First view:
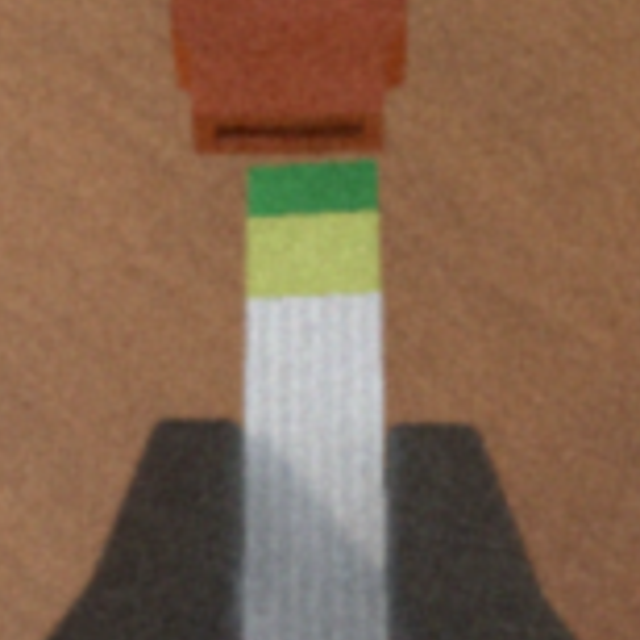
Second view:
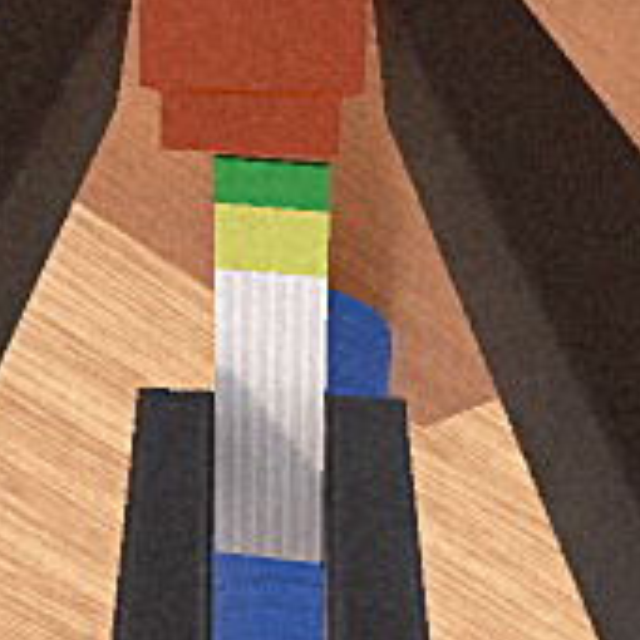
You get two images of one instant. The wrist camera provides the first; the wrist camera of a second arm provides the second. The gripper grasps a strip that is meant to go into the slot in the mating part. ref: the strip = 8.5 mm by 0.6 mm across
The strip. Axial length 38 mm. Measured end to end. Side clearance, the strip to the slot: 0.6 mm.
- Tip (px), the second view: (271,160)
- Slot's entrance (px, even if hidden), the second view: (249,133)
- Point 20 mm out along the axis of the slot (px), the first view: (284,404)
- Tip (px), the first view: (312,165)
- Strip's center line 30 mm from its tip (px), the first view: (314,589)
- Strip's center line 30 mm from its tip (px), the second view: (268,475)
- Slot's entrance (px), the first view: (288,134)
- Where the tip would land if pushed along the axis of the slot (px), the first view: (312,134)
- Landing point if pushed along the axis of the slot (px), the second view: (272,133)
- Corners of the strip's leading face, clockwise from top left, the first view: (248,166), (376,158), (377,163), (249,171)
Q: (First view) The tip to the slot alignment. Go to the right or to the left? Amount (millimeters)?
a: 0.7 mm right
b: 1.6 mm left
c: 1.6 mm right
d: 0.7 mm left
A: b
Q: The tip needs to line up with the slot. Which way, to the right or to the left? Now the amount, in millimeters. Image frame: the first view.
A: Left, 1.6 mm
